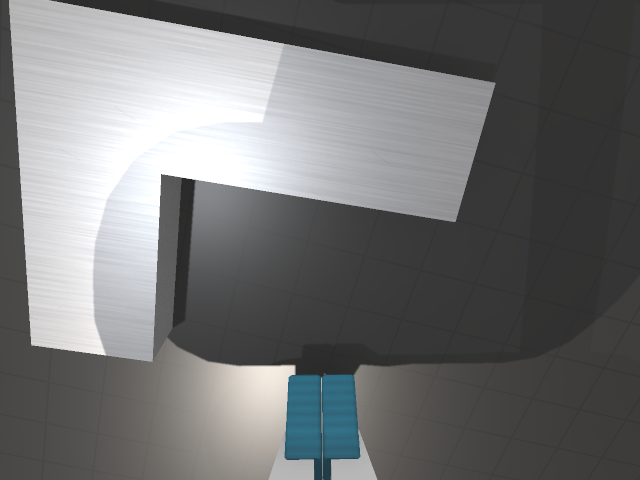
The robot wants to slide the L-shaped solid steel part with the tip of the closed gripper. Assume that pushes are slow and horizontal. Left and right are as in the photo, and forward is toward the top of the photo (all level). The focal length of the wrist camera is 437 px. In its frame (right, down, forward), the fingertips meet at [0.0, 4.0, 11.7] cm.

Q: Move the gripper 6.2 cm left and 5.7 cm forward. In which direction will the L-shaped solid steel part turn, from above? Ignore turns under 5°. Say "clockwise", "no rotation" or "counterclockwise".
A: clockwise

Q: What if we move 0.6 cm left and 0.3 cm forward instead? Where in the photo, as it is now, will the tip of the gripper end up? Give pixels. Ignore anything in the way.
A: [300, 378]

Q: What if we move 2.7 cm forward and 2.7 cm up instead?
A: [322, 366]

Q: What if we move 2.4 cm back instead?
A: [321, 457]

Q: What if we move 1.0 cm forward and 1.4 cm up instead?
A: [322, 394]

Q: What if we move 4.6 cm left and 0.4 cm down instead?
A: [156, 378]

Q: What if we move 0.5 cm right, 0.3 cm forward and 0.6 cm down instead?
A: [338, 366]
